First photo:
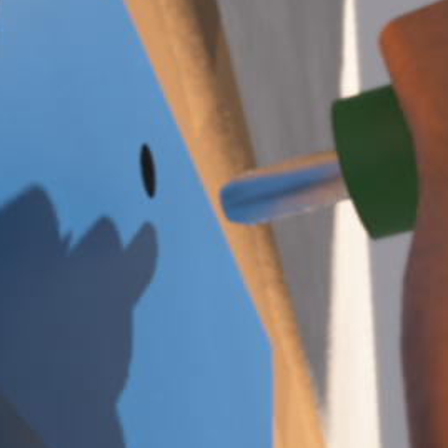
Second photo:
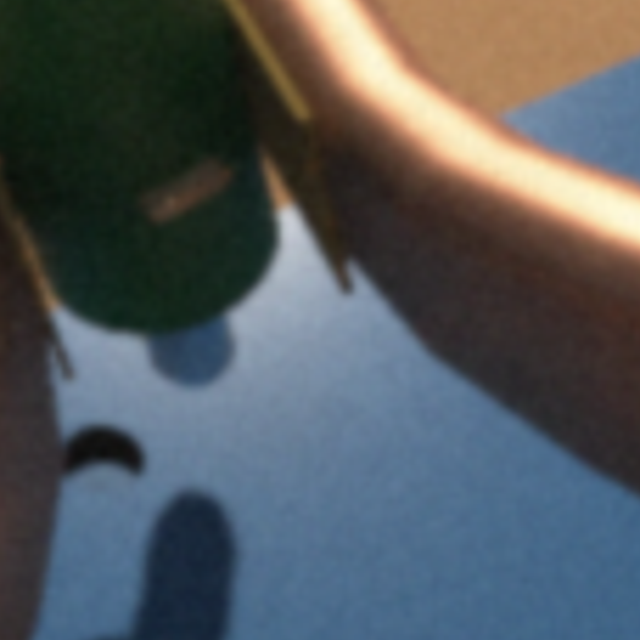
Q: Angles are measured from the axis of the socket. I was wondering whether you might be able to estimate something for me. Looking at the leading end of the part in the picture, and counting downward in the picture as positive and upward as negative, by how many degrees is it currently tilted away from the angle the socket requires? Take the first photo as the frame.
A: +8°
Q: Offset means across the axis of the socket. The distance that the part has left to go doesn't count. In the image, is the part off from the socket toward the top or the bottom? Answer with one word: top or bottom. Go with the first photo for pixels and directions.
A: bottom
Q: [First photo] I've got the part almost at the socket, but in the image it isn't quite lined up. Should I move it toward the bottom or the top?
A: top
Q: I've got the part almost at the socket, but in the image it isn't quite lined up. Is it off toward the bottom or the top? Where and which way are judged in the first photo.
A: bottom
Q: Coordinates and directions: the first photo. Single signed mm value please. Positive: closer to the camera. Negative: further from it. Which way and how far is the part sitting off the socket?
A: -6.1
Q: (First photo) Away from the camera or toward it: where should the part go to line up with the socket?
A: Toward it
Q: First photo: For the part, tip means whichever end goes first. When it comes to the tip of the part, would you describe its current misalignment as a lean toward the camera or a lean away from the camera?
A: Away
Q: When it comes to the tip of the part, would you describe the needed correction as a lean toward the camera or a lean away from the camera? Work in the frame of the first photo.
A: Toward
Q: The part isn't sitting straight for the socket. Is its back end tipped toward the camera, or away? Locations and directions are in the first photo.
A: Toward
